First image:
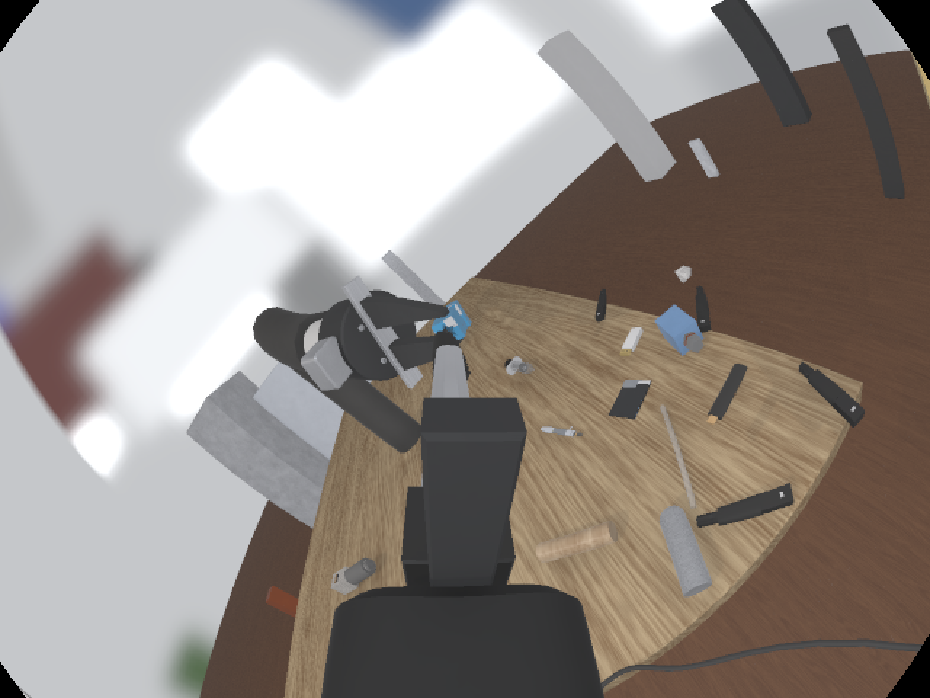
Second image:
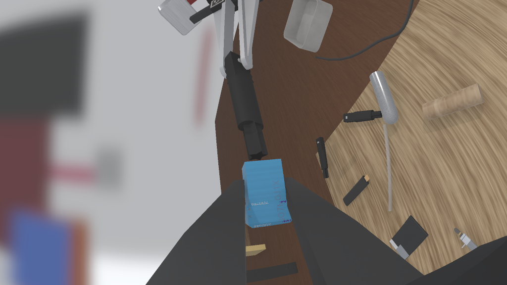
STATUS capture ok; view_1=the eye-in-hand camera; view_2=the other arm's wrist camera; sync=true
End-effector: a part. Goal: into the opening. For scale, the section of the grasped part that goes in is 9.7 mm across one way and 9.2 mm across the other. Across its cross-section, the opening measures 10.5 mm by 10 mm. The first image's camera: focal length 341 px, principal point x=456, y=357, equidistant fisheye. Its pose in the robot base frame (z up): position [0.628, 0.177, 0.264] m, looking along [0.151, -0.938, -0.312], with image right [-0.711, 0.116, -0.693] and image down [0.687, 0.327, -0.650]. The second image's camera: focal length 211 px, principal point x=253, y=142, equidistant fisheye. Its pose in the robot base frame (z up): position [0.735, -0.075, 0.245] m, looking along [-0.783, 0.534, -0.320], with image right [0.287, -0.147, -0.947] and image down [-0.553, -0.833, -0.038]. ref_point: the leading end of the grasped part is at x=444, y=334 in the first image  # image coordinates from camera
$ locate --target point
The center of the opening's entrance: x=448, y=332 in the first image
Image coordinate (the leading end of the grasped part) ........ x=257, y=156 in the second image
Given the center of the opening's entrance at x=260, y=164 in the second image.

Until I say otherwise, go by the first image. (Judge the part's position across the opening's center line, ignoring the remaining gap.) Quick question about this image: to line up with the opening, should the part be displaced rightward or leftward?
It should be displaced rightward.
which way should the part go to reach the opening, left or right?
right
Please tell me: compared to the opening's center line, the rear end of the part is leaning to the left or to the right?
Right
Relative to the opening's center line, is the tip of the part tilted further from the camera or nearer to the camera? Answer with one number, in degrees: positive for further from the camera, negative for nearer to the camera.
12.8
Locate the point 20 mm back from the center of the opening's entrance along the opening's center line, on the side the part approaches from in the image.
x=443, y=345
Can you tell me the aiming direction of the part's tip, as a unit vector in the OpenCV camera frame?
[-0.07, -0.30, 0.95]
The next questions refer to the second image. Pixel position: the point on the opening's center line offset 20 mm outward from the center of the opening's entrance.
x=255, y=124
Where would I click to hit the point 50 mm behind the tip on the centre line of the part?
x=240, y=83
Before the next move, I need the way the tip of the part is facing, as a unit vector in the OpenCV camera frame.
[0.19, 0.84, -0.51]
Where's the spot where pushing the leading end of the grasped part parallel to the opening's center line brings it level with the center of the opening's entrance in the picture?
x=258, y=163
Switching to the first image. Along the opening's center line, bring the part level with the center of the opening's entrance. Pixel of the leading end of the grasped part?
x=445, y=332
